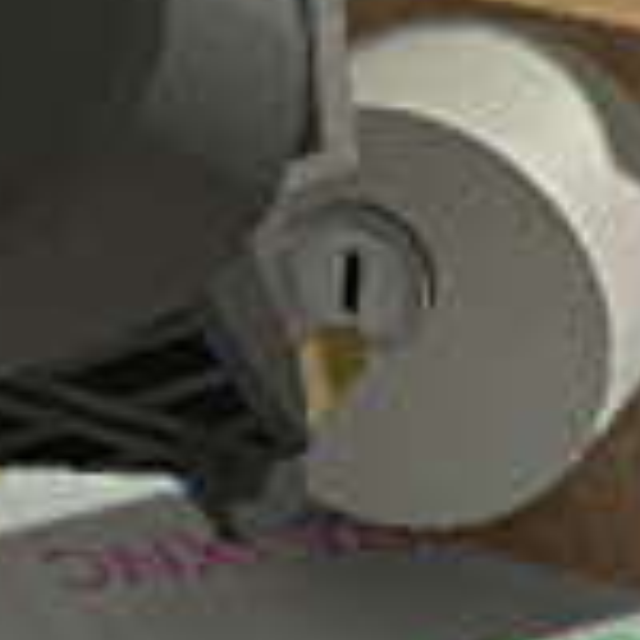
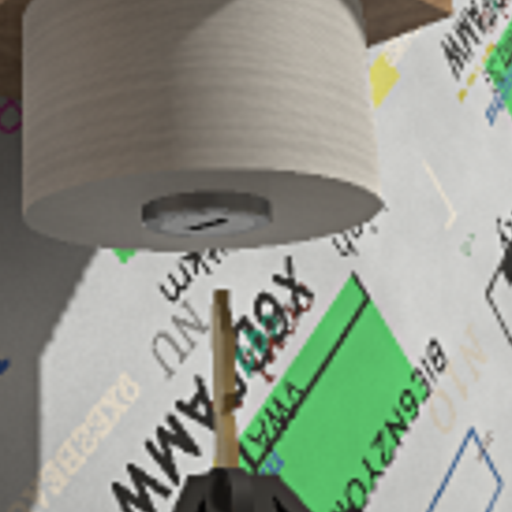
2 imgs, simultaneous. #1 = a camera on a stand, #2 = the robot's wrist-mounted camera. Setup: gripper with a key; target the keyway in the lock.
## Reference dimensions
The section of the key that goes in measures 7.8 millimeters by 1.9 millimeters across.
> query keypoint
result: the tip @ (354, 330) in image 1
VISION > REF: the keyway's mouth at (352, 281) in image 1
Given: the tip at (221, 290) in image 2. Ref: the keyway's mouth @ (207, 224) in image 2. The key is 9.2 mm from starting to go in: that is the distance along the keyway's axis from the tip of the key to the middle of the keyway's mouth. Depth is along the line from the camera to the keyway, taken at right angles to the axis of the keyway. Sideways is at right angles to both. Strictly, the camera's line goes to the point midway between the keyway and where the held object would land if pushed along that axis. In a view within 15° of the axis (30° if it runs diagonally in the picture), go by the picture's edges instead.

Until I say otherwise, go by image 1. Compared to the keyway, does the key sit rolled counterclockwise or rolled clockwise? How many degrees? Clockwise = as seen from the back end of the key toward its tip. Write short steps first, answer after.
Across its tip, its midline runs from (349, 321) to (358, 339)
Matched to the keyway, that would run from (354, 321) to (353, 339)
So it's rolled about 31° counterclockwise
Answer: Counterclockwise, 31 degrees
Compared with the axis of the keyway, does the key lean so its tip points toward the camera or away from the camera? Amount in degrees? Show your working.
Tip at (354, 330)
30 mm back along its center line: (257, 426)
If it were straight, that would be at (257, 431)
The difference has a component of 2.9 px toward the camera
At about 7.46 px/mm, that's 2.9 / 7.46 = 0.4 mm
Its back end leans asin(0.4 / 30) = 1° that way, so its tip points away from the camera
Answer: Away, 1 degree
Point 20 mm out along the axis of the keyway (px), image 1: (289, 345)
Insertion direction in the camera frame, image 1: [0.55, -0.33, 0.77]
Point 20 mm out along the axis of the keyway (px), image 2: (211, 361)
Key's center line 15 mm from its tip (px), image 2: (225, 391)
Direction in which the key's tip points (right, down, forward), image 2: [-0.01, -0.99, 0.13]
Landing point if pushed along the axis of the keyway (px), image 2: (219, 229)
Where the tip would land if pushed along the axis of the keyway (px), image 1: (382, 301)
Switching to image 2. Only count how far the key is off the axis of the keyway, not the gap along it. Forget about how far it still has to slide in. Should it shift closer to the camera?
Yes
